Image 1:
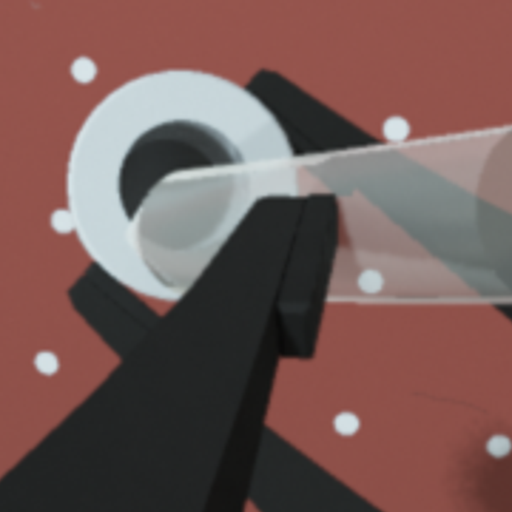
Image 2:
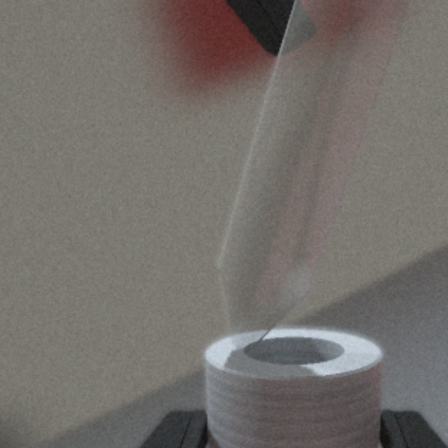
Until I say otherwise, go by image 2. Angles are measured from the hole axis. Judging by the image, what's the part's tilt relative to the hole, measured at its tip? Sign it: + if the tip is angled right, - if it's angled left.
-16°

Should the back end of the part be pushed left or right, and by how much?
Left, 16°

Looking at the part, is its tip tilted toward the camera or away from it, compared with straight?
away

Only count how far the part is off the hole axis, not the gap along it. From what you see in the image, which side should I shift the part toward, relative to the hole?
The right
